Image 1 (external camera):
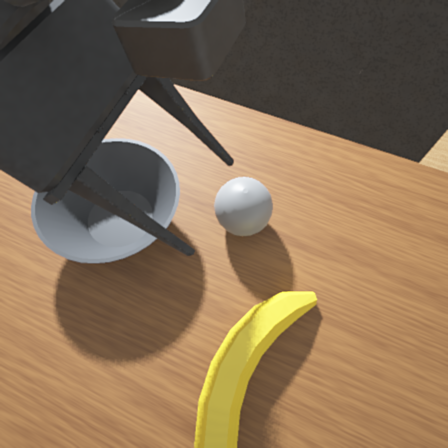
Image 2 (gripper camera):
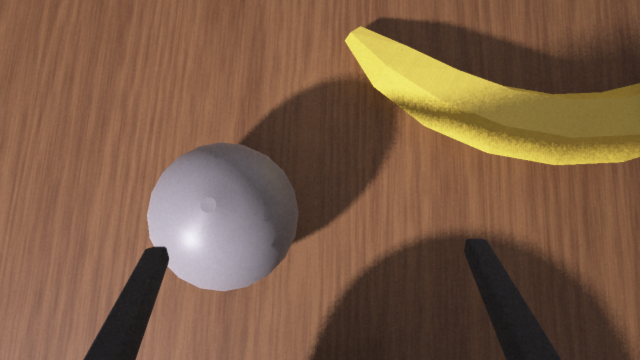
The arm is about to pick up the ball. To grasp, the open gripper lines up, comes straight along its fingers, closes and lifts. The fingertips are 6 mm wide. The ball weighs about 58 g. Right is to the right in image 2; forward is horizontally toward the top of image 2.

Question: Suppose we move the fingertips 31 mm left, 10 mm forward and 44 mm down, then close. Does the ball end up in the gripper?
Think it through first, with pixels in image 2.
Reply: Open fingertips: (125, 230) and (345, 225)
Their height above the table: 33 mm
Way in: clear.
The fingers overlap it by 21 mm from their tips.
Width at the pads: 53 mm
Once gripped, the pads press on it about 15° from head-on.
Weight: about 58 g
Center of mass: (225, 215)
The pads can hold that.
Answer: Yes

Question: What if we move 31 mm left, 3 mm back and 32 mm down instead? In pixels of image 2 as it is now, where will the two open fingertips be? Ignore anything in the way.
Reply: (108, 266) and (348, 260)

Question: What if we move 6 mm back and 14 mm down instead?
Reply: (181, 276) and (452, 269)

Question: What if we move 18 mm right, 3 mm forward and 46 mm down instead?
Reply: (256, 251) and (474, 245)

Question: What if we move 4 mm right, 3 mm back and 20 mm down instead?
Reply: (200, 264) and (458, 257)
